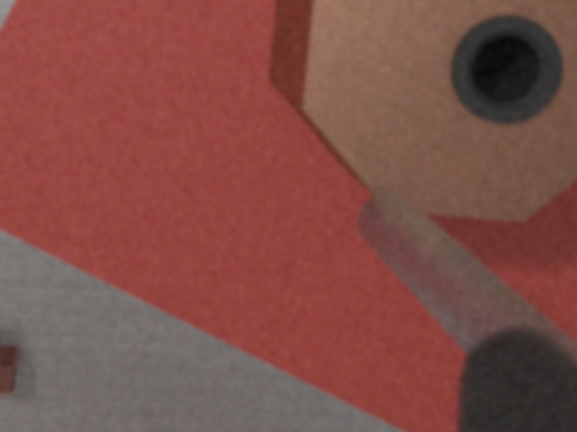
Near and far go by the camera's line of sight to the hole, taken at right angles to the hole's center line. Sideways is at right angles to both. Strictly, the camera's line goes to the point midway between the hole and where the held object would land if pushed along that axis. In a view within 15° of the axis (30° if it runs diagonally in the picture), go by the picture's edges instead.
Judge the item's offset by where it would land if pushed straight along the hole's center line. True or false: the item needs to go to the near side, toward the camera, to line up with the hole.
False
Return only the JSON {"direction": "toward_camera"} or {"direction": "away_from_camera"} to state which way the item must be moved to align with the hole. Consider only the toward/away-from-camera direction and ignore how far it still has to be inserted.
{"direction": "away_from_camera"}
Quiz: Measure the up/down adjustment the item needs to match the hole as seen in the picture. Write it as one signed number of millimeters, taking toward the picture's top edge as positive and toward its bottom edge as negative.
+22.0 mm
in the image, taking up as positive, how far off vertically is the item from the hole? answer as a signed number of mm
-22.0 mm
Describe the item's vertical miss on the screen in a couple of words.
Too far down
